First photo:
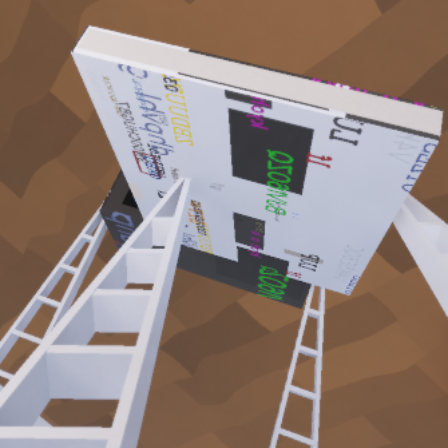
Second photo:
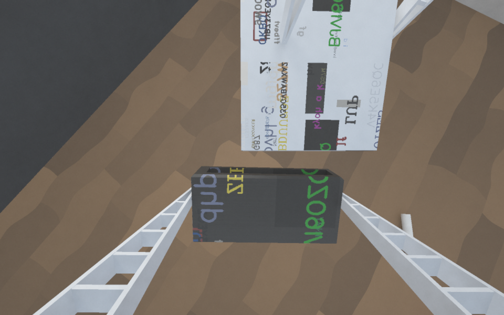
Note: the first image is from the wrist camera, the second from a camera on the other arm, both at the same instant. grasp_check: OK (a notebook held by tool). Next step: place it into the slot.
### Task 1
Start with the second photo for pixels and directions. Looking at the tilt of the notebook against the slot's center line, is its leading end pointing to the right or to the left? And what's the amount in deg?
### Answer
1° right
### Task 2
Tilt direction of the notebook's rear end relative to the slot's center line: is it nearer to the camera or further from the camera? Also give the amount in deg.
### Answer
2° nearer
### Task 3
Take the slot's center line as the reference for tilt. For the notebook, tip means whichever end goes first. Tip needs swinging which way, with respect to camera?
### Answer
Toward the camera.
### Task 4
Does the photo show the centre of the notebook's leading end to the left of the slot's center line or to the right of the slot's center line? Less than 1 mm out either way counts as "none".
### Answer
right
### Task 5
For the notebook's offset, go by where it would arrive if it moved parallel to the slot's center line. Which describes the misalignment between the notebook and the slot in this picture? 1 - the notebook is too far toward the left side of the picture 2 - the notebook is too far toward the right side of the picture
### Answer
2
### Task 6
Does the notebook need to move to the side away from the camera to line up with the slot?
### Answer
Yes
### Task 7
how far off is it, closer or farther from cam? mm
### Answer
closer, 12.0 mm
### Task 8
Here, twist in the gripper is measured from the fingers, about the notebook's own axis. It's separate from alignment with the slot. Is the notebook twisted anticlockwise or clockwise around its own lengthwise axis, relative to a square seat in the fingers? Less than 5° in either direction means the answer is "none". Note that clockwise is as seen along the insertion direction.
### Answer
clockwise
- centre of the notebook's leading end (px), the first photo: [249, 254]
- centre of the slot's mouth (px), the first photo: [216, 217]
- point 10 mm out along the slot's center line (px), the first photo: [216, 207]
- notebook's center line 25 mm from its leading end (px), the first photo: [249, 227]
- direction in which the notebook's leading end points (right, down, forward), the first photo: [0.01, 0.56, 0.83]
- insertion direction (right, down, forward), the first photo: [-0.02, 0.57, 0.82]
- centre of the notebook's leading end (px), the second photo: [307, 149]
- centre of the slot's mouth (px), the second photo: [269, 171]
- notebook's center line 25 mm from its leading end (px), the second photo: [310, 101]
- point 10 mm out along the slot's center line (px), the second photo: [270, 155]
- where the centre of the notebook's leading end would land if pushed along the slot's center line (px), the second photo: [305, 179]
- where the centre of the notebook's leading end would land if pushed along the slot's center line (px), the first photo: [248, 270]
